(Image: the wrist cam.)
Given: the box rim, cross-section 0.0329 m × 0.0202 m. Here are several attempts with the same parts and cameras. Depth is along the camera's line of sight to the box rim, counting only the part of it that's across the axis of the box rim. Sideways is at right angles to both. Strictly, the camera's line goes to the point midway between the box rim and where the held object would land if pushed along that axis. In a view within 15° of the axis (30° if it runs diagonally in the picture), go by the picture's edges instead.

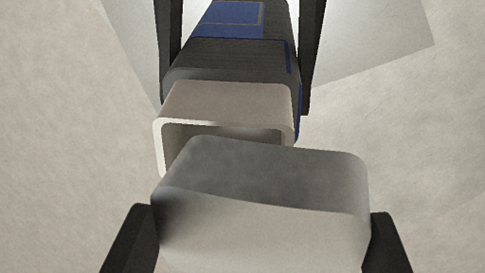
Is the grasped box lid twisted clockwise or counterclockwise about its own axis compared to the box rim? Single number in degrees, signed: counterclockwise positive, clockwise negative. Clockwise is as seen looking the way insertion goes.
0.0
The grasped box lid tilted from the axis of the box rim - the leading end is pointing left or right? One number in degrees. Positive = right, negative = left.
9.9
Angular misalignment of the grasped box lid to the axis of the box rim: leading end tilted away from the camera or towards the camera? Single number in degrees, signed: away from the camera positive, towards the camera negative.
0.7
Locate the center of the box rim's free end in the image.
x=222, y=156
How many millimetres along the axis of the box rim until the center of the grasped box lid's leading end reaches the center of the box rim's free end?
9.8 mm

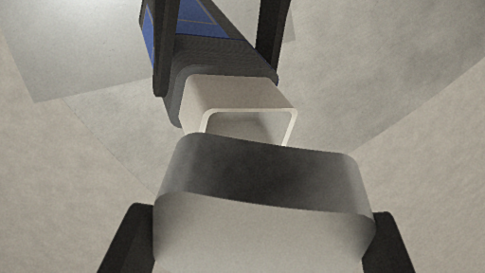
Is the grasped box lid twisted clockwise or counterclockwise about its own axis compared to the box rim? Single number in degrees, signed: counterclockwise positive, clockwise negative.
5.1
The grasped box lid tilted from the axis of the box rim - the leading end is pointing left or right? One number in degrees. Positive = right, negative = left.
20.9
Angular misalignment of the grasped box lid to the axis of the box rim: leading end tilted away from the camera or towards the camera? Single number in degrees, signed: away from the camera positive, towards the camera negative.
16.1
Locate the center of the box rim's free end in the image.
x=247, y=134
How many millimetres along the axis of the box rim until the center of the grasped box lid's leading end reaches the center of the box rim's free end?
34.7 mm

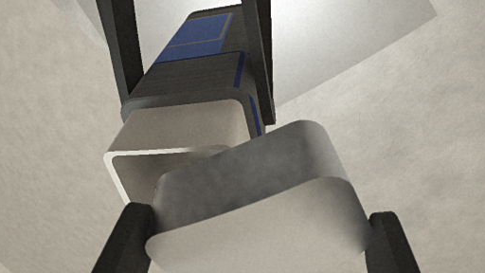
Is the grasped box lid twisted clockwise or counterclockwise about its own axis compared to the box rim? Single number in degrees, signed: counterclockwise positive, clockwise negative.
14.0
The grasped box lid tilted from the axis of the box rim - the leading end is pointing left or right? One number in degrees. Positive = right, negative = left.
-7.5
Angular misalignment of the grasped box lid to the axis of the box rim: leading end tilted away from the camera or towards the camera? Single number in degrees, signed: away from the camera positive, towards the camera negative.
2.0
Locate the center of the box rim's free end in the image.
x=174, y=182
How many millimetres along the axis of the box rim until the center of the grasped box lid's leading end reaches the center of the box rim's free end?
4.7 mm

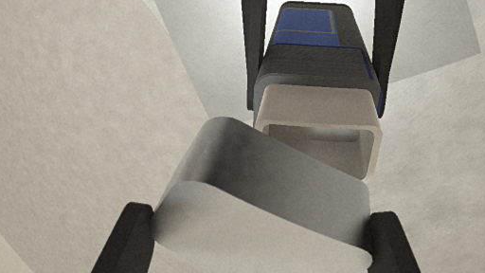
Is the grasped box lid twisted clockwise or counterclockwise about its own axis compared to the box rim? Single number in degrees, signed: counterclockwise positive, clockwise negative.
-27.7
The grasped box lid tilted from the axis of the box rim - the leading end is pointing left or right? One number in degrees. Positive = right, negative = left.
2.3
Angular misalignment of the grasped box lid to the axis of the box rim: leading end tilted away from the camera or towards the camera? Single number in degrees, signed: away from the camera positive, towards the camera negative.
-5.3
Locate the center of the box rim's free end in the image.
x=316, y=155
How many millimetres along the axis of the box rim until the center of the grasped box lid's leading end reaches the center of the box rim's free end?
19.0 mm
